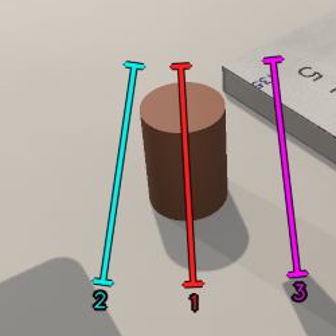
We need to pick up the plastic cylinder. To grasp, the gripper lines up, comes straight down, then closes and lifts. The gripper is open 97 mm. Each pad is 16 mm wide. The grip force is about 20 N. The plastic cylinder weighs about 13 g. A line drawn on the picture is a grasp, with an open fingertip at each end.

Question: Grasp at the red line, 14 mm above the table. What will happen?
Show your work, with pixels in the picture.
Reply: Open fingertips: (180, 66) and (193, 284)
Way in: clear.
The fingers overlap it by 19 mm from their tips.
Width at the pads: 23 mm
Once gripped, the pads press on it head-on.
Weight: about 13 g
Center of mass: (185, 151), 0 mm horizontally from the middle of where it's gripped
The pads can hold that.
Answer: It's held firmly, and lifts cleanly.
